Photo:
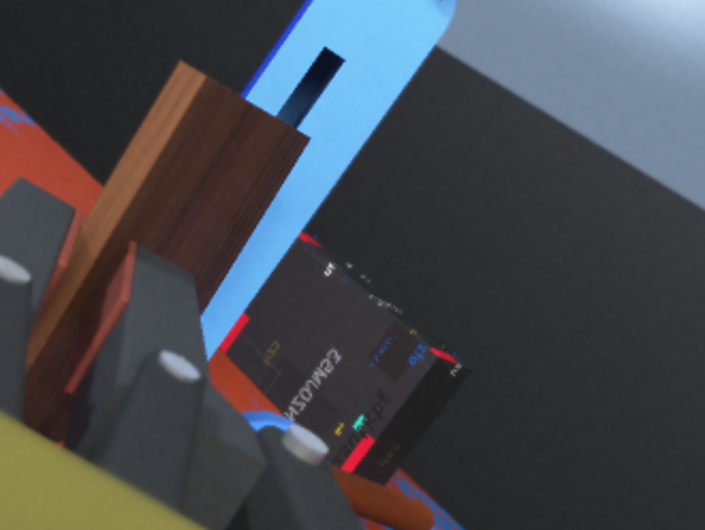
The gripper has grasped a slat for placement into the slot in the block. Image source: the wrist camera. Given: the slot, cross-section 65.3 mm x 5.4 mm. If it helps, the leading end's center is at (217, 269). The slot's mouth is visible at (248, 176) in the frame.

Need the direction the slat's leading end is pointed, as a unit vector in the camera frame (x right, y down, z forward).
[0.33, 0.09, 0.94]
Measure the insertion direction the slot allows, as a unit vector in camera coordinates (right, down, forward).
[0.17, -0.08, 0.98]
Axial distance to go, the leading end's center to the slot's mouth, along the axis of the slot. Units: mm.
Unclear from nearly end-on: about 3 to 32 mm. A look from the side would settle it.
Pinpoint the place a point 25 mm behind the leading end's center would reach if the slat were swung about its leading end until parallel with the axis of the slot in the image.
(208, 295)
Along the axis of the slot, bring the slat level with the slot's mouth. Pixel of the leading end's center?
(225, 247)
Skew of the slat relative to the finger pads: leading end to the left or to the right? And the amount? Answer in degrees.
20.3° right
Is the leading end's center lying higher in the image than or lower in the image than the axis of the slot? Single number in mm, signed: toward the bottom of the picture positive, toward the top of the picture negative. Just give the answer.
15.8
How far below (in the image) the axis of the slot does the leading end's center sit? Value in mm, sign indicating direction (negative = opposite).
15.8
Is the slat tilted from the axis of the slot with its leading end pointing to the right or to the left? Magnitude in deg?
9.5° right
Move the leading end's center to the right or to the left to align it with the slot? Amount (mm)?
4.9 mm right
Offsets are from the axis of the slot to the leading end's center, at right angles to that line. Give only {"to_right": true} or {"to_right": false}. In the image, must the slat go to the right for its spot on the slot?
{"to_right": true}
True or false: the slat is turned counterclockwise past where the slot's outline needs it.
True
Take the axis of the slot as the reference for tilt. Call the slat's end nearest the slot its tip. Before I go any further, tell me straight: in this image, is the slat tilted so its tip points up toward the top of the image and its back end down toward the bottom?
No
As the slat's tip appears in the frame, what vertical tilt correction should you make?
Tip tilted up
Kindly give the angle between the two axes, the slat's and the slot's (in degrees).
13.7
